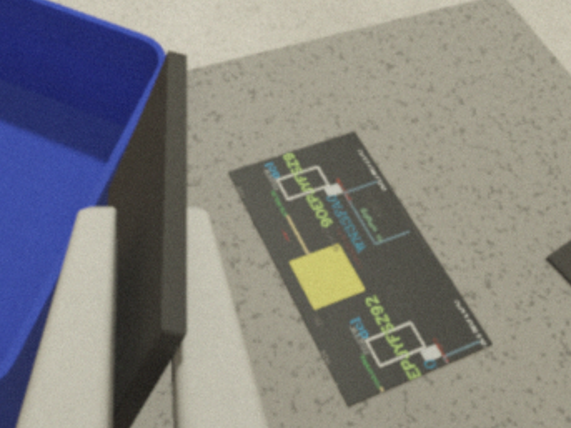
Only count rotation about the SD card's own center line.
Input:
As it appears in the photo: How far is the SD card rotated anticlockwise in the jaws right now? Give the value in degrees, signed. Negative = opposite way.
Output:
-17
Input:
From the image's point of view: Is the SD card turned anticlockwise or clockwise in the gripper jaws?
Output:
Clockwise
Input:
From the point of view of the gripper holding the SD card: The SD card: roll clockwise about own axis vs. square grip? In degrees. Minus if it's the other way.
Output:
+17
